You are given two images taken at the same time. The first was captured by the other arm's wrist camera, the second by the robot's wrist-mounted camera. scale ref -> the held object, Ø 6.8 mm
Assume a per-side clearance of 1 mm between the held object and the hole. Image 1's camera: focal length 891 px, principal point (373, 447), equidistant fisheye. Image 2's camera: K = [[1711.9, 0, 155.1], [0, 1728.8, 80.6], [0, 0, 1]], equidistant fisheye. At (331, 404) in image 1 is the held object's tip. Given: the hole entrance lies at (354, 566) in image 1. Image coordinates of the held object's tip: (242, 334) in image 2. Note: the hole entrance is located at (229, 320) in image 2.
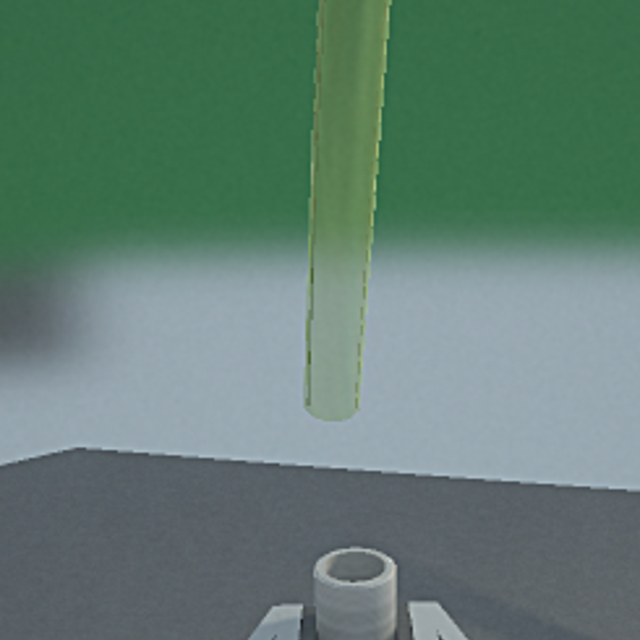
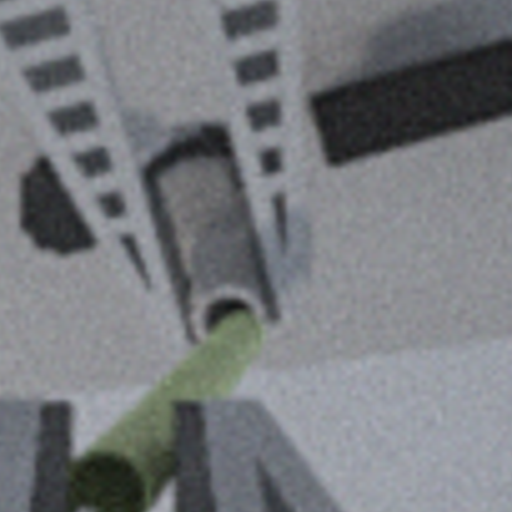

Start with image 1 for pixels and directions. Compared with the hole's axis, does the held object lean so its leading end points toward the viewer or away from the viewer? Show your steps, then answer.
If it were straight, the held object would be seen about 71° from end-on
It's seen about 53° from end-on
Its back end leans 71 - 53 = 18° toward the viewer, so its leading end points away from the viewer
Answer: away

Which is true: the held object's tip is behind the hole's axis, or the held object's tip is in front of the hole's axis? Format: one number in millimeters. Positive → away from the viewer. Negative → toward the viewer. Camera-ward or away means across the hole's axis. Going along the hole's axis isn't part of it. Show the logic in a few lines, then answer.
Image 1: leading end at (331, 404), hole at (354, 566)
Image 2: leading end at (242, 334), hole at (229, 320)
Let g be the gap along the axis, d the offset away from image 1's camera, and s the offset to the right in image 1
s ≈ -2.5 mm
In image 1 it looks 19.8 mm out along the axis: 0.87 g + 0.5 d + 0.01 s = 19.8
In image 2 it looks 2.4 mm out along the axis: 0.36 g + 0.93 d + 0.11 s = 2.4
Solving: g = 27.2 mm, d = -7.6 mm
Answer: -7.6

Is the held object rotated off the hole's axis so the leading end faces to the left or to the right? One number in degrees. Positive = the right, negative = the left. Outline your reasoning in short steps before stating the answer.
Leading end at (331, 404)
30 mm back along its center line: (343, 176)
If it were straight, that would be at (326, 157)
The difference has a component of 17.2 px to the right
At about 9.19 px/mm, that's 17.2 / 9.19 = 1.9 mm
Its back end leans asin(1.9 / 30) = 4° that way, so its leading end points to the left
Answer: -4

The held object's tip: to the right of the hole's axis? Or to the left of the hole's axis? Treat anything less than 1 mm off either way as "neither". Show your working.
Leading end at (331, 404), hole at (354, 566)
Gap along the axis ≈ 27.4 mm
Pushed straight in, it lands at (337, 595)
Its miss has a component of 18.0 px to the left
Scale that way ≈ 7.19 px/mm
Offset = 18.0 / 7.19 = 2.5 mm
Answer: left
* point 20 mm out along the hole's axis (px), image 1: (352, 436)
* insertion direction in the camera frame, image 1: [0.01, 0.93, 0.38]
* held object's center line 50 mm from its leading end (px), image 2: (210, 372)
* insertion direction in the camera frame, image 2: [-0.02, -0.22, 0.97]
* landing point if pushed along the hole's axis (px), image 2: (231, 273)

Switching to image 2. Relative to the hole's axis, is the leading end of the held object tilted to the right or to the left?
right

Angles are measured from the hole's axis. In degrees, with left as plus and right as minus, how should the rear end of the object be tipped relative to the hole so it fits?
-5°

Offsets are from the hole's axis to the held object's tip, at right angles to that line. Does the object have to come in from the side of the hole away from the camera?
No

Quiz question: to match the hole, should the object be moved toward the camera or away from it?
Away from it

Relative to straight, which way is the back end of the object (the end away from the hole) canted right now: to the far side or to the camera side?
Camera side

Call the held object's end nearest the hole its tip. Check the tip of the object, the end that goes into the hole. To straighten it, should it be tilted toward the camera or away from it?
Toward the camera
